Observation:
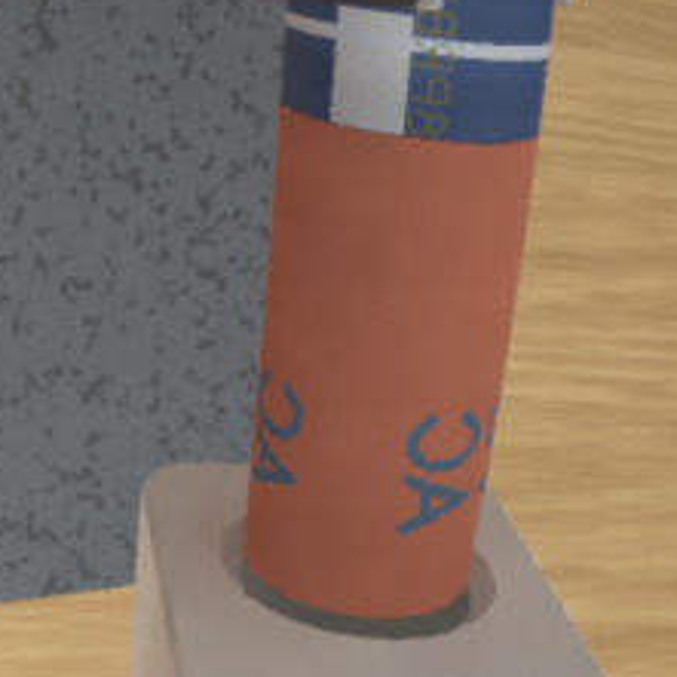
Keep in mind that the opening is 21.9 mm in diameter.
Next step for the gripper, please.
It's lined up and straight, so guide it straight in.
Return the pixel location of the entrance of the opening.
(358, 563)
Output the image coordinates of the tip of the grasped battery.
(355, 561)
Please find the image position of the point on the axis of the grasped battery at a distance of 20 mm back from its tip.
(382, 358)
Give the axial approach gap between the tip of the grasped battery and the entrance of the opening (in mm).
0
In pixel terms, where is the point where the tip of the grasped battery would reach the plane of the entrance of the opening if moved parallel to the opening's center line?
(354, 563)
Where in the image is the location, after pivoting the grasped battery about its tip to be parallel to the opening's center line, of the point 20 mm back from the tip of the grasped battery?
(384, 358)
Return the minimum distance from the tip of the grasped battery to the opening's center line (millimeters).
0
